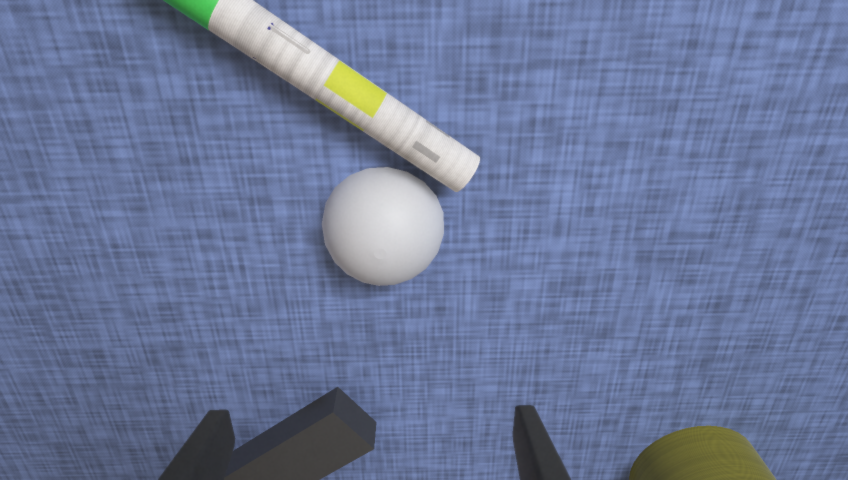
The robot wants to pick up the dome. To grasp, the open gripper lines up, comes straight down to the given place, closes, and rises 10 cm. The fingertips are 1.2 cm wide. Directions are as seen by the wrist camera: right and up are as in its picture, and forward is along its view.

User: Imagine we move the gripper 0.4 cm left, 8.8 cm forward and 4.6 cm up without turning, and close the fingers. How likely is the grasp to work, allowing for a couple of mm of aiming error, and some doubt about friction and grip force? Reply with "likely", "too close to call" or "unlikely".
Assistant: too close to call

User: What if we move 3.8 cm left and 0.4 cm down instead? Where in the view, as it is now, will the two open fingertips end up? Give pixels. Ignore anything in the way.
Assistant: (57, 443) and (339, 439)

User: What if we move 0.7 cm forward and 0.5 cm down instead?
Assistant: (243, 436) and (508, 432)

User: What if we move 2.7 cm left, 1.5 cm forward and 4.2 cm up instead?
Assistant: (147, 235) and (396, 233)
